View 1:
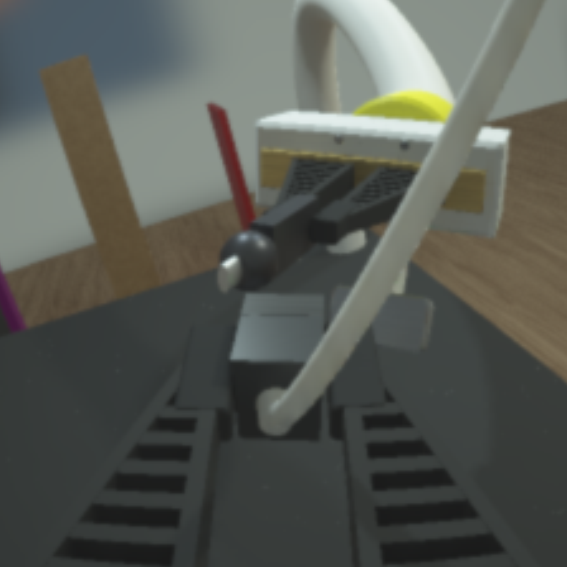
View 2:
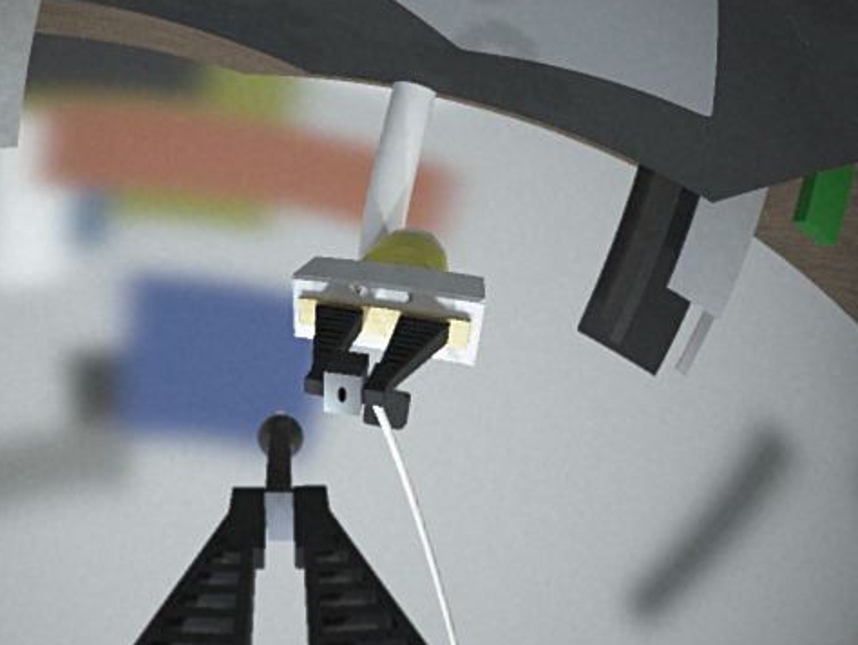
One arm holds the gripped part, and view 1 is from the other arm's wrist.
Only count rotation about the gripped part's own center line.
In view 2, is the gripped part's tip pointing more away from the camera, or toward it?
away

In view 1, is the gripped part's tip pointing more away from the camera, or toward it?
toward
